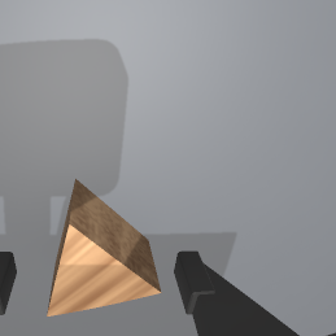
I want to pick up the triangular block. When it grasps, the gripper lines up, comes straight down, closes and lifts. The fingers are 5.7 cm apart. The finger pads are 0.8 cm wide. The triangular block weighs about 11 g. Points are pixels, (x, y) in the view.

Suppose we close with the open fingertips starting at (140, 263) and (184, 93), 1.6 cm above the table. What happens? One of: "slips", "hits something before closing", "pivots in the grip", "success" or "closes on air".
hits something before closing
